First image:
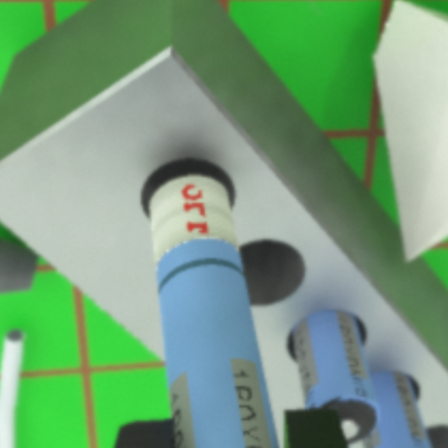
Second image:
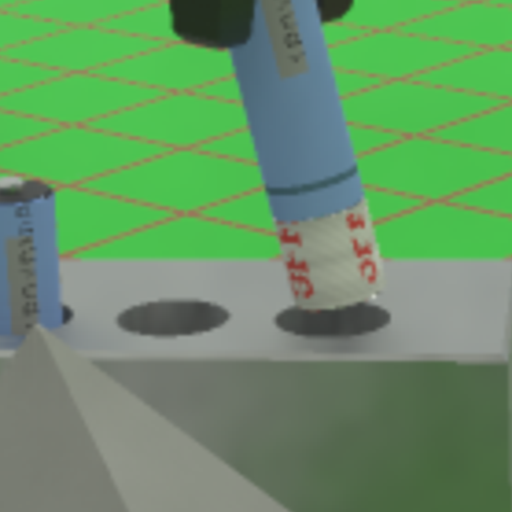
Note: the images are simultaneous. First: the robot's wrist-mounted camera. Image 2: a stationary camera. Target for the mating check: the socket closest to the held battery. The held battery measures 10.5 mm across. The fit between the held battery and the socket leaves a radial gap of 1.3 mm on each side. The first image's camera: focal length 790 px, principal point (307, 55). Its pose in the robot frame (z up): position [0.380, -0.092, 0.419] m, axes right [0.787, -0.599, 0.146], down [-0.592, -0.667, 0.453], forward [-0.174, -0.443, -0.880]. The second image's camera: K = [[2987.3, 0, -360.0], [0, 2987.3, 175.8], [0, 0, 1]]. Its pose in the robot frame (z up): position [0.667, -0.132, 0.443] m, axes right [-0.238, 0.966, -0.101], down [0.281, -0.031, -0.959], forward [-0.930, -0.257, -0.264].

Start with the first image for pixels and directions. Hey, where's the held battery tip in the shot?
(188, 201)
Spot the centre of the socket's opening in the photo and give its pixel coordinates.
(188, 197)
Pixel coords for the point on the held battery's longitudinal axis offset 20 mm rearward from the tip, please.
(208, 329)
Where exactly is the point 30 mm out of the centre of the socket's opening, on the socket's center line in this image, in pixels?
(192, 370)
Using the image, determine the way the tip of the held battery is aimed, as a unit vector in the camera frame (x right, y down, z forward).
[-0.23, -0.60, 0.77]
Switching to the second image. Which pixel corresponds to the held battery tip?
(341, 296)
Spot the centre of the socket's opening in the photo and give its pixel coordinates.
(332, 318)
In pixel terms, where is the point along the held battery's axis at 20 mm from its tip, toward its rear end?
(298, 129)
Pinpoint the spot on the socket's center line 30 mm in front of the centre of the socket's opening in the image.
(321, 64)
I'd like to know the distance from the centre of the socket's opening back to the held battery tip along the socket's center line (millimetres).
3.0
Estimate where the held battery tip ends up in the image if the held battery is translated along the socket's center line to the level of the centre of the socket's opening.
(342, 321)
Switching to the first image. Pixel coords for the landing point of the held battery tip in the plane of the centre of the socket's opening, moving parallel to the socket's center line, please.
(188, 188)
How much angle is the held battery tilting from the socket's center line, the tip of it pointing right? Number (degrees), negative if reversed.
-6
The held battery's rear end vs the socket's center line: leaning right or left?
right
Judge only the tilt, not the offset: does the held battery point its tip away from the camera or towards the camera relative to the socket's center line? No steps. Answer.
towards
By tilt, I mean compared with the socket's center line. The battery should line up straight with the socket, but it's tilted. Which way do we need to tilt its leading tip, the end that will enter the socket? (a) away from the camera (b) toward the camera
a
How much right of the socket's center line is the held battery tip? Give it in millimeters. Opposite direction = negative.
0.0
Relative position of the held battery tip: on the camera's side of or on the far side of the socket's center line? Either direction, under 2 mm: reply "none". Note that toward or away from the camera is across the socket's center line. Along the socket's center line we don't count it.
none
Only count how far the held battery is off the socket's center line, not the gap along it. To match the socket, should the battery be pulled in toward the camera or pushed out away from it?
Pushed out
